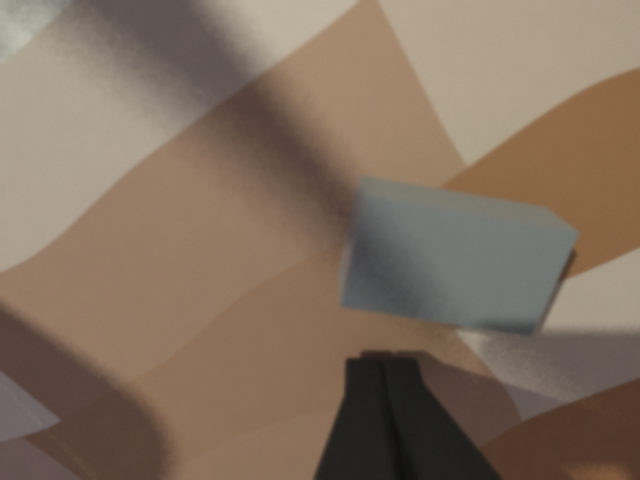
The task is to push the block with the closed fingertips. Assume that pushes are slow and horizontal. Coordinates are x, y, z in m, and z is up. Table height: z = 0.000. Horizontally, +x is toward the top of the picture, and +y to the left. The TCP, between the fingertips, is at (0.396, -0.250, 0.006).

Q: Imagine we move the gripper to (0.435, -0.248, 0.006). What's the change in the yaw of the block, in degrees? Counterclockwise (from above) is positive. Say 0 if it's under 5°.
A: -40

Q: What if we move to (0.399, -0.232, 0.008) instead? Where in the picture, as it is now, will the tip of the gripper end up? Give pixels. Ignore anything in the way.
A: (308, 375)
